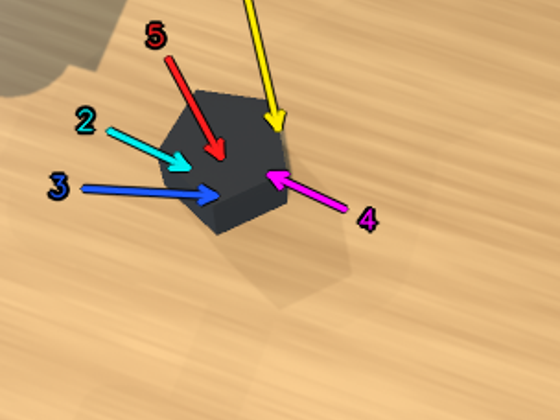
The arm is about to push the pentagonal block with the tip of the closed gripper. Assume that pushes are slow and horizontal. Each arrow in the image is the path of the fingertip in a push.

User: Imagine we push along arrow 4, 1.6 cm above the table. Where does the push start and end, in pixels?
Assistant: From (344, 209) to (270, 174)

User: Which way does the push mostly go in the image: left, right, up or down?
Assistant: left

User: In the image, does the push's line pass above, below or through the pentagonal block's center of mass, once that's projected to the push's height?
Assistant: Through it

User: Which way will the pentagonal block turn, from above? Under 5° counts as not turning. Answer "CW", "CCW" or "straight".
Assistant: straight
